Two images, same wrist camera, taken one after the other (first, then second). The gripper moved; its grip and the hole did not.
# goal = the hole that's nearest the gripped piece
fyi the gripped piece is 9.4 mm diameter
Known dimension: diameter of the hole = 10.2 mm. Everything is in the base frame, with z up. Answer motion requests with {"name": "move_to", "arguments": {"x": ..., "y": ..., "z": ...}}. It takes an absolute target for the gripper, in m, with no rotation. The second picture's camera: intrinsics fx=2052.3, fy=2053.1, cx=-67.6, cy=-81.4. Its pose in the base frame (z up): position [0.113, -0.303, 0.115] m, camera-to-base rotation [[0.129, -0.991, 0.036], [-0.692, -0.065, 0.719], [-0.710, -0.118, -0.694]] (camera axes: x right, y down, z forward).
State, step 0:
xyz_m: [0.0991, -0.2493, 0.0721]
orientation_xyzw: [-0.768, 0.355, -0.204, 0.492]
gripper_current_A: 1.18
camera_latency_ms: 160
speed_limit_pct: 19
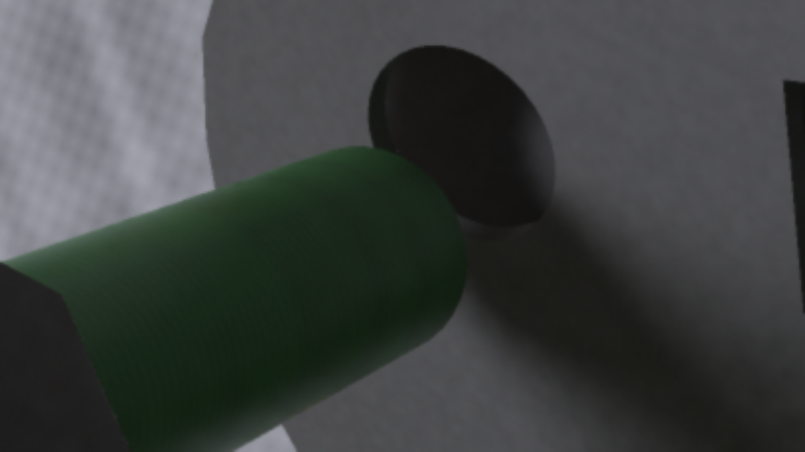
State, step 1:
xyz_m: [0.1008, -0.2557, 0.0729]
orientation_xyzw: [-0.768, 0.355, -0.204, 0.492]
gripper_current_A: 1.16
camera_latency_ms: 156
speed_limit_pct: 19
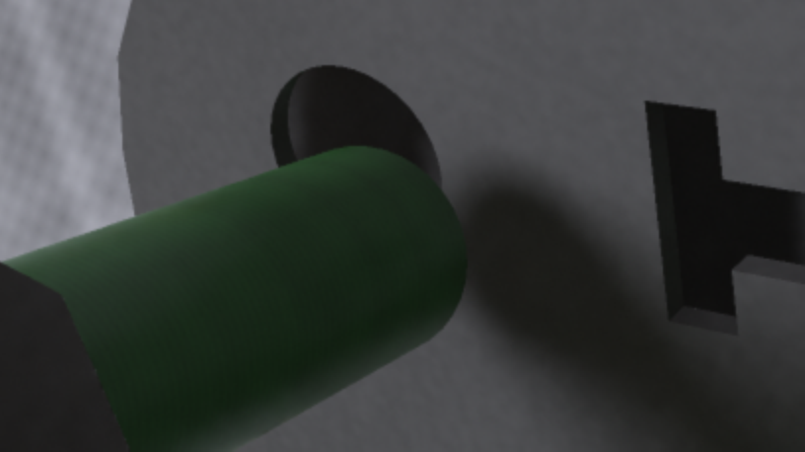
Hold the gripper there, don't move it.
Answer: {"name": "move_to", "arguments": {"x": 0.1008, "y": -0.2557, "z": 0.0729}}
